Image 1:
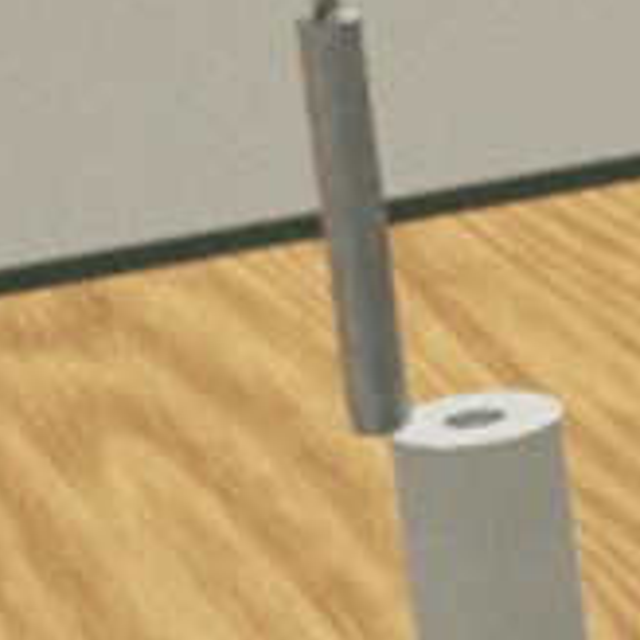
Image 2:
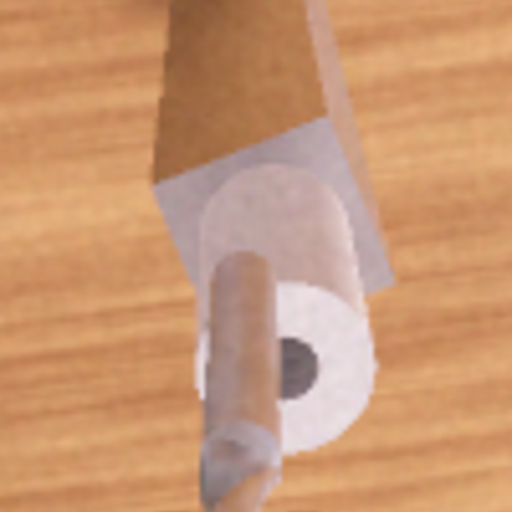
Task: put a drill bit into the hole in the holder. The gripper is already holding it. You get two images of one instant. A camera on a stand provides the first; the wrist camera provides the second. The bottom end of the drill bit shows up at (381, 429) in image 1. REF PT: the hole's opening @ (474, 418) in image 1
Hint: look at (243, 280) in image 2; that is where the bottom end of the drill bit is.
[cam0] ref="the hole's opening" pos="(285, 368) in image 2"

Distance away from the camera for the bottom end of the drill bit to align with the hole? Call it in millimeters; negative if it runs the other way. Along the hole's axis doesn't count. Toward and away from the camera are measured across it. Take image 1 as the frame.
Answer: 4.0
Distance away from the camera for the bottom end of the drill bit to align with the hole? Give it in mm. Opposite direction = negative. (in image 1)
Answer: 4.0
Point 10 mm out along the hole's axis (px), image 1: (458, 295)
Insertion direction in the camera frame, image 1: [0.10, 0.96, 0.26]
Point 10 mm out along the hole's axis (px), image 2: (290, 420)
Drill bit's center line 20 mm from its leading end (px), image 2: (242, 380)
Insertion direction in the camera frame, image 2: [-0.10, -0.17, 0.98]
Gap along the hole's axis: 1.2 mm
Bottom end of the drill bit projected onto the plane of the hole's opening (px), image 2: (243, 274)
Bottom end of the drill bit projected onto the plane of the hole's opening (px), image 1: (383, 445)
